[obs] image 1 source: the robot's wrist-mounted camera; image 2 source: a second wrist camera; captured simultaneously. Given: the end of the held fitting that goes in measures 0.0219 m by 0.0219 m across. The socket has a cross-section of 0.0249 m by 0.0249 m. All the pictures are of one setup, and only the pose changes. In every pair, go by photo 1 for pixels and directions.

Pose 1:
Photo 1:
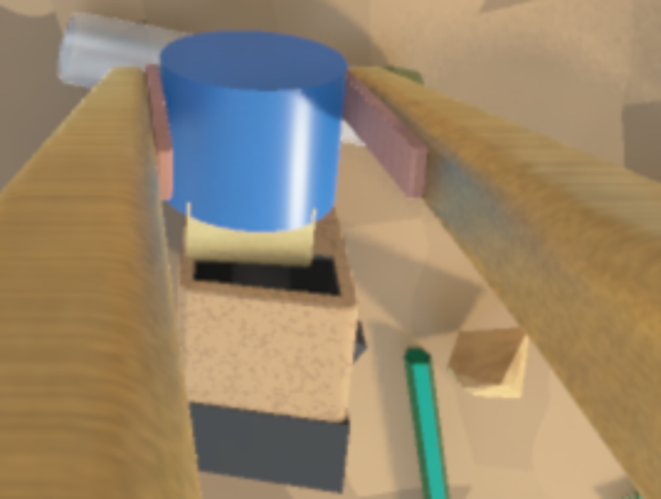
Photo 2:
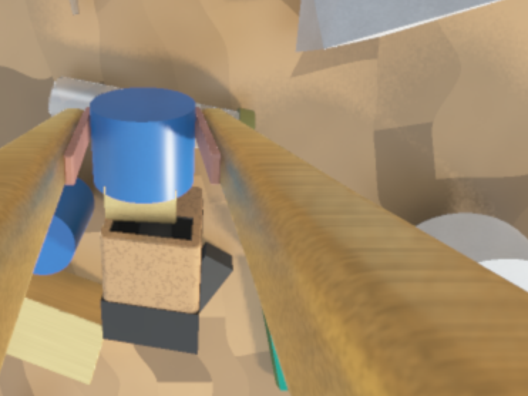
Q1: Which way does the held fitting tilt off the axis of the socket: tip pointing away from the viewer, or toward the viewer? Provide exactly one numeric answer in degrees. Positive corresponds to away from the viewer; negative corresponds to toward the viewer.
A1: 0
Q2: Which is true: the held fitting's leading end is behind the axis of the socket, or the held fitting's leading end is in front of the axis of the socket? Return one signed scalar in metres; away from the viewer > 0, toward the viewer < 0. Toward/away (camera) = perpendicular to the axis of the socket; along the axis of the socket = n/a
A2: 0.0001
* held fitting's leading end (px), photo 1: (243, 226)
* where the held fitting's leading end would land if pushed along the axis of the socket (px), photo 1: (242, 238)

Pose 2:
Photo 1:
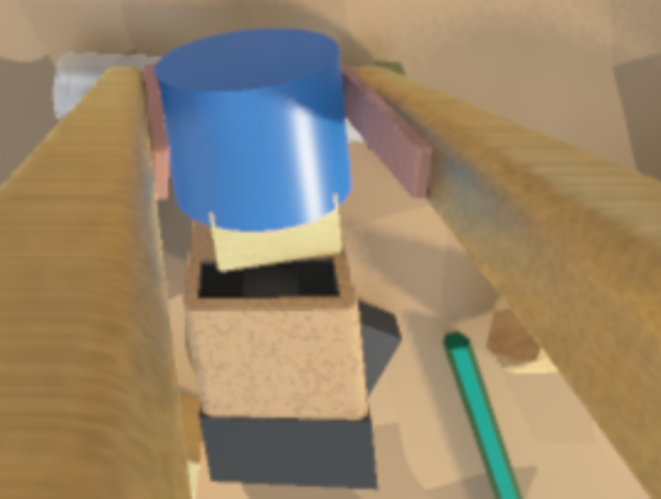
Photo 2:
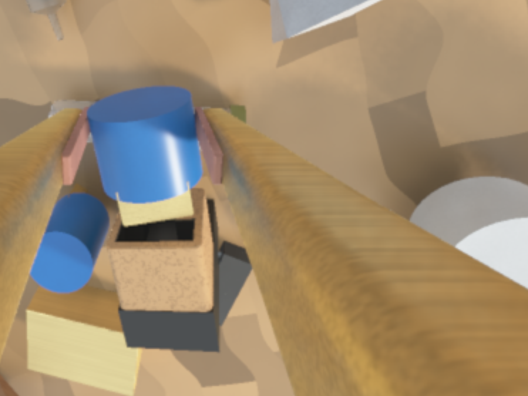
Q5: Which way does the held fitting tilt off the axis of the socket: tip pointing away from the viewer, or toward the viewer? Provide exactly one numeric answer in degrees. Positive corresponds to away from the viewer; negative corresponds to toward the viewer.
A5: 0
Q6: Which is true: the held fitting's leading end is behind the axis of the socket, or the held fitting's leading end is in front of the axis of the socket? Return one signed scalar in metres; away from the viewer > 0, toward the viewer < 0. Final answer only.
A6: -0.0027
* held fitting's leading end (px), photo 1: (267, 226)
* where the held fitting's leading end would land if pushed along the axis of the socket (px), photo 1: (271, 260)

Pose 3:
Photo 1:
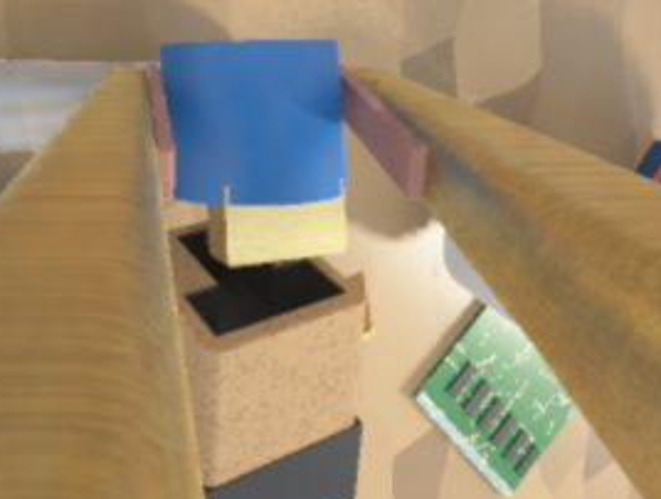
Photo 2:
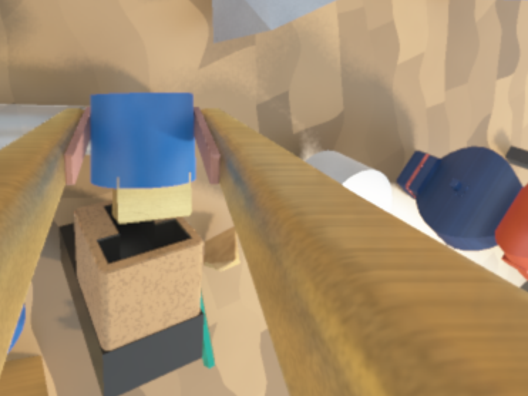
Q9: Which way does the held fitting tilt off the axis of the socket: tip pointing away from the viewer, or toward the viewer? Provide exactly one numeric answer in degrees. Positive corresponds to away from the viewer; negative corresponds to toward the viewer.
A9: -18
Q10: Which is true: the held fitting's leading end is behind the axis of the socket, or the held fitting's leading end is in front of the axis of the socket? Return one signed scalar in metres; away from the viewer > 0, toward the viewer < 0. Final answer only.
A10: 0.0021
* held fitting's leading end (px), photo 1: (255, 243)
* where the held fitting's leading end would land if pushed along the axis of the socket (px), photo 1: (254, 261)

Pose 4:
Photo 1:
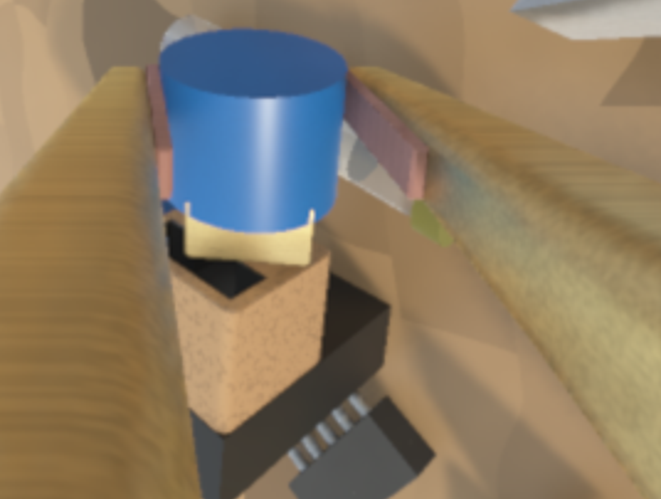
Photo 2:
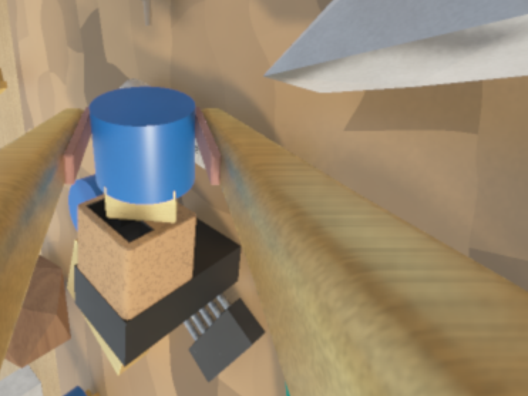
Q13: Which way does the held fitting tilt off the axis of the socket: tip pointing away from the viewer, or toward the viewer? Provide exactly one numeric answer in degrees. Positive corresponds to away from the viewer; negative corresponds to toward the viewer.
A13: 9
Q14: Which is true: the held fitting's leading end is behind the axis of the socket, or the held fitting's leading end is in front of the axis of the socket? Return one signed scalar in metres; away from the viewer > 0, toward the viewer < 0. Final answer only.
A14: -0.0020
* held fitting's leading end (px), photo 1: (245, 222)
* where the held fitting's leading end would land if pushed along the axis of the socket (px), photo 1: (243, 250)

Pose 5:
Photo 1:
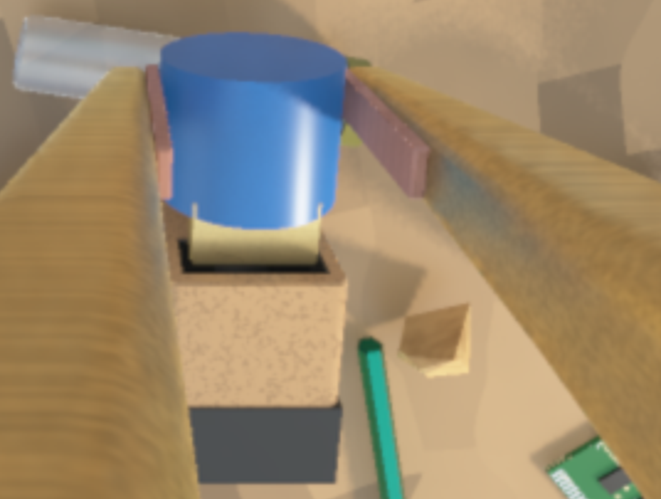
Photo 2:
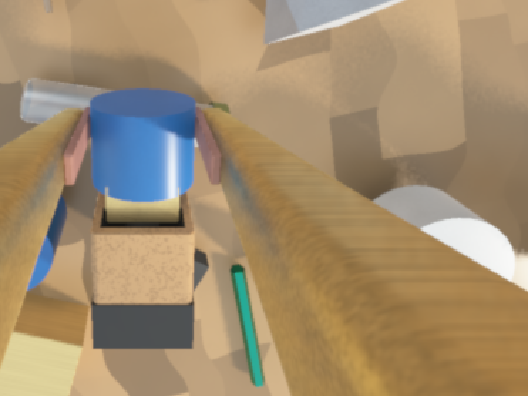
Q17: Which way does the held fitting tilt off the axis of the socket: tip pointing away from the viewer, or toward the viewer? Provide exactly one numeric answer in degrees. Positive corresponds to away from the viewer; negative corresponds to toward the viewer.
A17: 0
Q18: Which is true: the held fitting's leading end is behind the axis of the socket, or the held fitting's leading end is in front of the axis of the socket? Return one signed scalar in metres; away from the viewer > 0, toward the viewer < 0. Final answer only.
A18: 0.0000
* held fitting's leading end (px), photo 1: (242, 230)
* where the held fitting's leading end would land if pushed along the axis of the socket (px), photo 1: (242, 231)

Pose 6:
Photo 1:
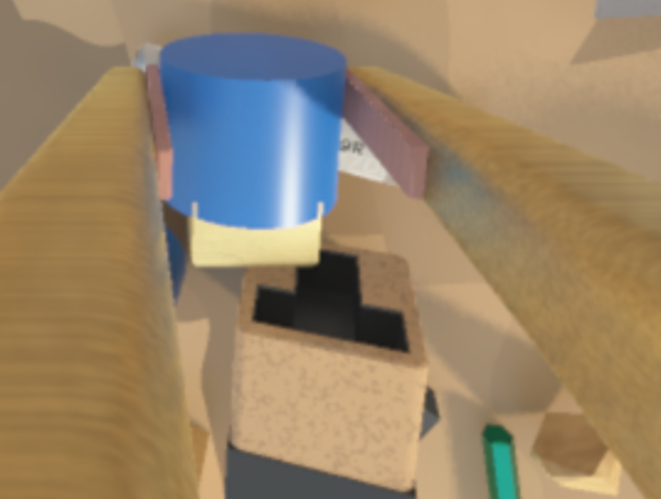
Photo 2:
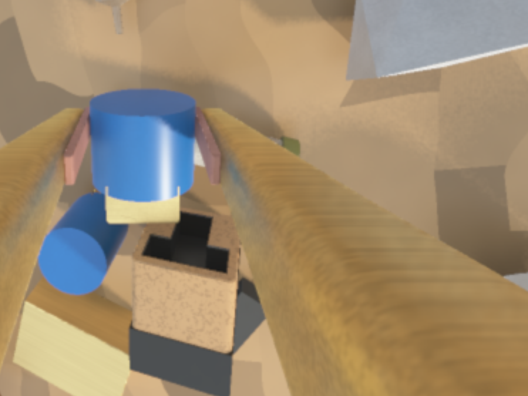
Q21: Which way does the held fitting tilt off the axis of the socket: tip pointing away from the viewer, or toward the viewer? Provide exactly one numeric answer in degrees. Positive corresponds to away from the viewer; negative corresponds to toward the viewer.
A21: -1
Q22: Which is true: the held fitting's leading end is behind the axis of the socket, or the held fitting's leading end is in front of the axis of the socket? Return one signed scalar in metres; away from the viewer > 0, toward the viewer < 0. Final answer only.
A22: 0.0003
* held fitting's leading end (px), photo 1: (243, 231)
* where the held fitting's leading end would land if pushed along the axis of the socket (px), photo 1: (241, 273)
